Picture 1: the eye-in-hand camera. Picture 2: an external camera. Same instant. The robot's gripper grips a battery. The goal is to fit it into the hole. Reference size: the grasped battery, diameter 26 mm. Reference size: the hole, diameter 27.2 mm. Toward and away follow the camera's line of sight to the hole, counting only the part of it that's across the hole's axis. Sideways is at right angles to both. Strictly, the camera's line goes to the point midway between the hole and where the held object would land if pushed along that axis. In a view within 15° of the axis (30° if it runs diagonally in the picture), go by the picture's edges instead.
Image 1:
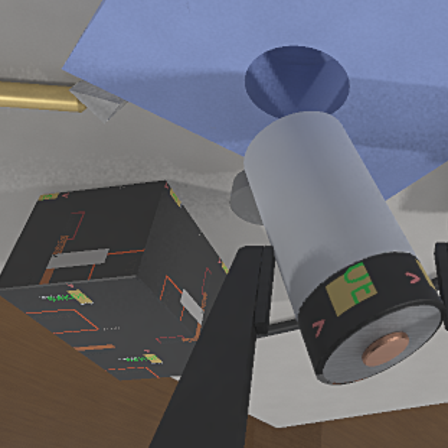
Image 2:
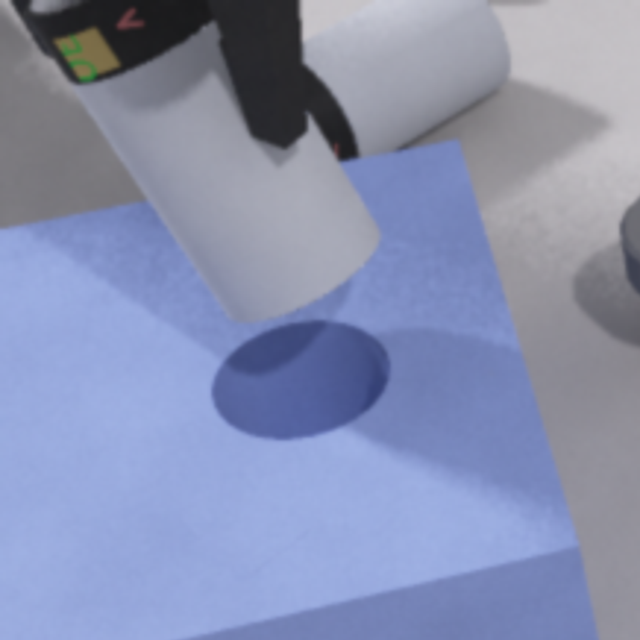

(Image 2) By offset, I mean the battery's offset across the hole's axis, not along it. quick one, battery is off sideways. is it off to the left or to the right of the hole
to the right
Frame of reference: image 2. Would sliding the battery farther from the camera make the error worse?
Yes
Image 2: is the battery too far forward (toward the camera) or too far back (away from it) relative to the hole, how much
too far back, 4.1 mm
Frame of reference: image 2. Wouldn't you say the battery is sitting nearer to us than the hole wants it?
No
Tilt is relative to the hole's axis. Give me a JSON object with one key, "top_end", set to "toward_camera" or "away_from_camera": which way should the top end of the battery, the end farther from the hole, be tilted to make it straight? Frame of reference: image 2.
{"top_end": "toward_camera"}
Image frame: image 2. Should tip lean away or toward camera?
away
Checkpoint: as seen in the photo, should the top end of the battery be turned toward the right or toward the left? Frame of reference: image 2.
right
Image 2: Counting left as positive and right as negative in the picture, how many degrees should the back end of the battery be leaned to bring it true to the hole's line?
-15.0°
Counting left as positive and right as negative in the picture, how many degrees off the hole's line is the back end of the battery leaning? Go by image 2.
15.0°
